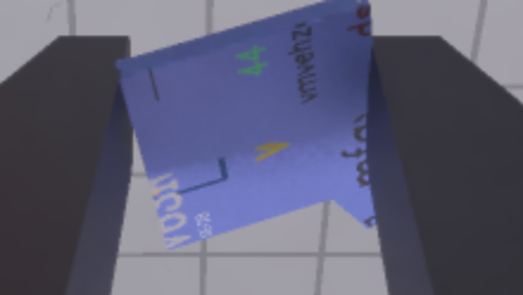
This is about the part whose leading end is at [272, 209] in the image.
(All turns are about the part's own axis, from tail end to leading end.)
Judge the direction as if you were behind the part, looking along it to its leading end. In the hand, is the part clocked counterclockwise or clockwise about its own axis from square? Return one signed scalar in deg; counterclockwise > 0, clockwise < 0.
16
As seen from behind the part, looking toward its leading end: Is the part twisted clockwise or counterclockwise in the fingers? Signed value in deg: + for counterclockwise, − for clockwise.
16
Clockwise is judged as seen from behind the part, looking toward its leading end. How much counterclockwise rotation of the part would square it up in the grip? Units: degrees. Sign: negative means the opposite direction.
-16
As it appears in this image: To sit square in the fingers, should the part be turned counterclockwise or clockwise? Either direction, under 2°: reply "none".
clockwise
